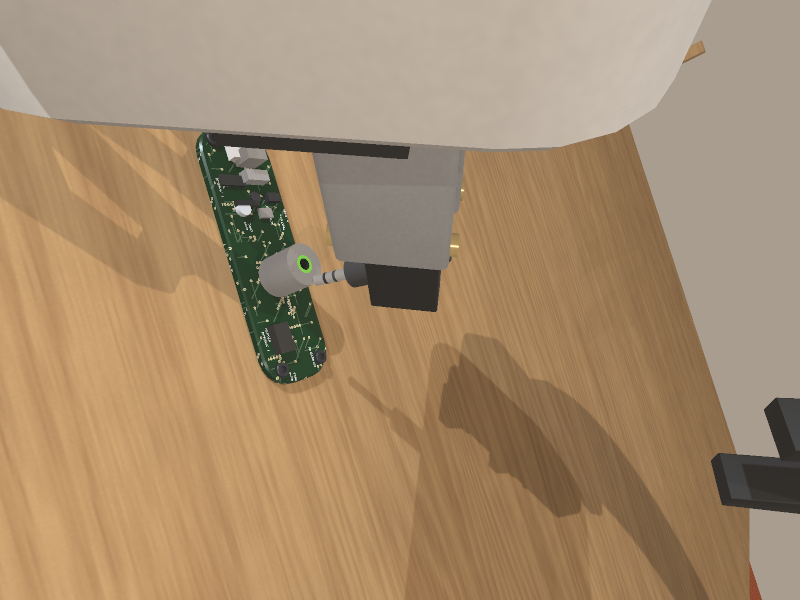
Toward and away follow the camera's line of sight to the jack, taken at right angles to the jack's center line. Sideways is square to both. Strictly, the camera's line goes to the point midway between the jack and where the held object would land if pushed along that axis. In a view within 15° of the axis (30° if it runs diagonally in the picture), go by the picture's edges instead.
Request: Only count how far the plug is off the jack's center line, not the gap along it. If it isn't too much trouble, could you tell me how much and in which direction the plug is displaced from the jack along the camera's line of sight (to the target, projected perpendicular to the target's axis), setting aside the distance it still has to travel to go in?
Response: 6 mm toward the camera

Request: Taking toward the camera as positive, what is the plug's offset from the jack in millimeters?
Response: 6 mm

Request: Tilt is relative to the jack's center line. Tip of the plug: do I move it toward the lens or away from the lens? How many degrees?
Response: Away from the lens, 8°

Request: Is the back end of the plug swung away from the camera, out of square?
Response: Yes

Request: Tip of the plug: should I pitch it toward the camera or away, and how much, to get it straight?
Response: Away, 8°

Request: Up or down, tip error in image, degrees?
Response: Up 8°

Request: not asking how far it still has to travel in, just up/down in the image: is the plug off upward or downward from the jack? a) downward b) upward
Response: a

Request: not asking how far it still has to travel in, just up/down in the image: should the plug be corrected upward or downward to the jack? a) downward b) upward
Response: b
